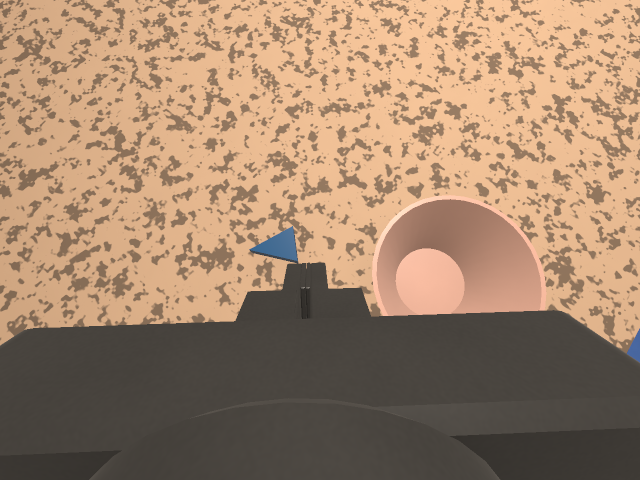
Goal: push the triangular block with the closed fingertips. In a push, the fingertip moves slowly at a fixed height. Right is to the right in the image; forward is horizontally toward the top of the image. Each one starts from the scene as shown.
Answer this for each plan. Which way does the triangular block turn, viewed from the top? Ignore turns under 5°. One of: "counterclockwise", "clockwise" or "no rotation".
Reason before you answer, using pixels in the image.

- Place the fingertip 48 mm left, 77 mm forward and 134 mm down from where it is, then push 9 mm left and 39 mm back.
Center of mass: (280, 247)
Path: (262, 214) to (251, 253)
Looking along the push, its line passes 25 mm right of the center of mass.
Pushing on the right turns it counterclockwise.
Answer: counterclockwise

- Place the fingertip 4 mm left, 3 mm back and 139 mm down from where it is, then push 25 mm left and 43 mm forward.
Center of mass: (280, 247)
Path: (308, 298) to (282, 253)
Looking along the push, its line passes 1 mm left of the center of mass.
The fingertip meets that side 43° from head-on, so it slides along it, and the force ends up right of the center of mass.
That turns it counterclockwise.
Answer: counterclockwise
